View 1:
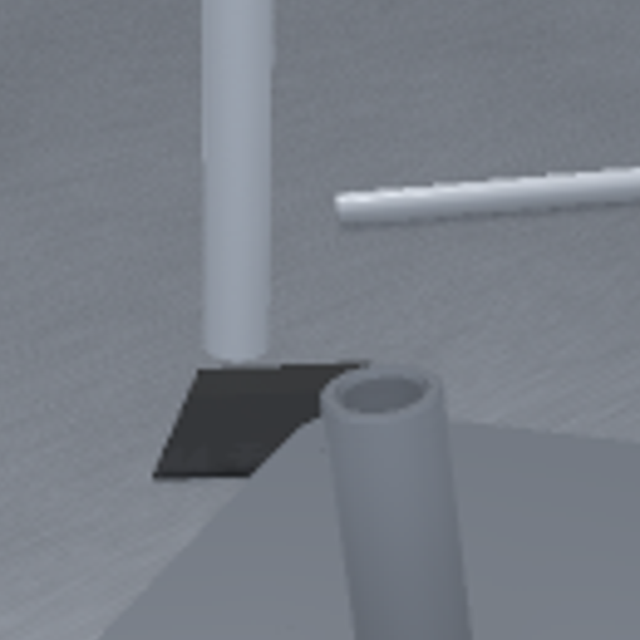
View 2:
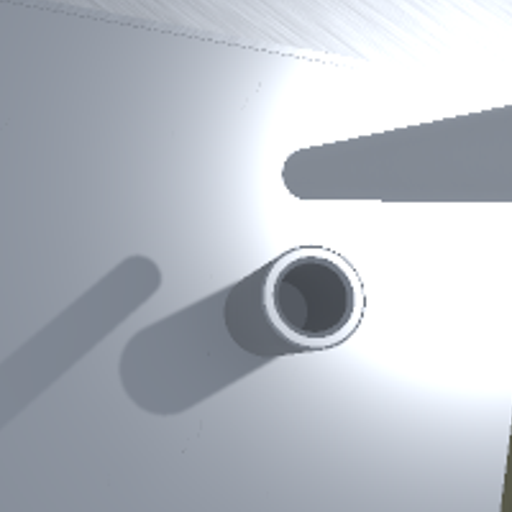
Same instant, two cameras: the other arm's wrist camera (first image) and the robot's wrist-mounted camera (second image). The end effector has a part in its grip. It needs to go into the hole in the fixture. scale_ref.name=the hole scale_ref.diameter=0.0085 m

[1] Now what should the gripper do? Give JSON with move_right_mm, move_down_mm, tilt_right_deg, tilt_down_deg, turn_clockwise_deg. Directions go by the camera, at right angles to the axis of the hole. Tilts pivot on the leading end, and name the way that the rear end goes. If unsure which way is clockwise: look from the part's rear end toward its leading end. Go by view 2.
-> {"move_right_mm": 0.8, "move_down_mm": 14.3, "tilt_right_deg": -1, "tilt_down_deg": -9, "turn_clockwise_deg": 0}

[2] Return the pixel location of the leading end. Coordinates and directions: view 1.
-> x=236, y=346

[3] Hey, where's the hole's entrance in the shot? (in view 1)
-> x=381, y=389

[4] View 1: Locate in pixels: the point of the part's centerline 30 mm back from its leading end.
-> x=237, y=65

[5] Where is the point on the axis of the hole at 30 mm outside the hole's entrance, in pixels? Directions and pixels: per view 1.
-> x=345, y=113

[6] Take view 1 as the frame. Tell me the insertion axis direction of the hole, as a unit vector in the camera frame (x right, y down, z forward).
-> [0.05, 0.87, 0.48]

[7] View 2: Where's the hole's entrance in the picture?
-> x=313, y=296

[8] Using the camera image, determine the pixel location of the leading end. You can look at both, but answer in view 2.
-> x=308, y=174

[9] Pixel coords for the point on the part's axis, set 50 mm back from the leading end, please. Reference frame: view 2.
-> x=438, y=161

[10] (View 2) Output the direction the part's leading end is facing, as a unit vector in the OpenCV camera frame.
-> [0.03, 0.10, 0.99]

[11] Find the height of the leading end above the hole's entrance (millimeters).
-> 5.4 mm

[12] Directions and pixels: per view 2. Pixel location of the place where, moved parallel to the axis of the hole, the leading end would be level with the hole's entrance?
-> x=300, y=181

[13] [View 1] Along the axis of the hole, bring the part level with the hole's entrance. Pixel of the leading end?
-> x=244, y=392

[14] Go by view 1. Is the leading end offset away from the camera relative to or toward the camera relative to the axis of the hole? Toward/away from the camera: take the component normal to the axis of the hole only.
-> away

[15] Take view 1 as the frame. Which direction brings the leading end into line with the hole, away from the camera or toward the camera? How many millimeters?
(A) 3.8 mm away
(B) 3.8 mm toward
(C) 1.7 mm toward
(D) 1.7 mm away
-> B
